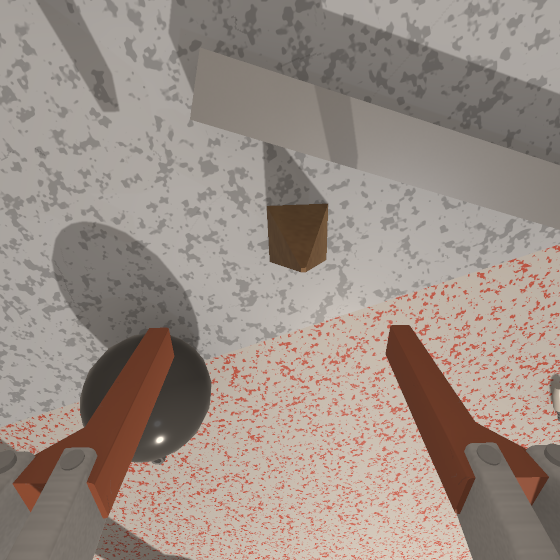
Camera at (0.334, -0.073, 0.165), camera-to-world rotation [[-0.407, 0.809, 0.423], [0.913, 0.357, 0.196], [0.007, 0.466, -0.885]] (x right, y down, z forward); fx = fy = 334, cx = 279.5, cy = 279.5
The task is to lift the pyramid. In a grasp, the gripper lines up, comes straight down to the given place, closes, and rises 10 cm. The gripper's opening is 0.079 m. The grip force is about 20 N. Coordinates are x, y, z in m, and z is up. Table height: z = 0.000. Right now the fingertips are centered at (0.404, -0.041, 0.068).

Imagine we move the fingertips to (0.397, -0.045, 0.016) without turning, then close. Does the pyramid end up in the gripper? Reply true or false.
true

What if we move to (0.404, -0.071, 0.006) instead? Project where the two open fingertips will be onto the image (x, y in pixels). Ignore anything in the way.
(148, 247) and (302, 245)

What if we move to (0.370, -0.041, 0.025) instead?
(220, 223) and (400, 221)

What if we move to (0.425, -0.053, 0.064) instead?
(130, 367) and (330, 364)

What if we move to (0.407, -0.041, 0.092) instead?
(146, 400) and (405, 397)
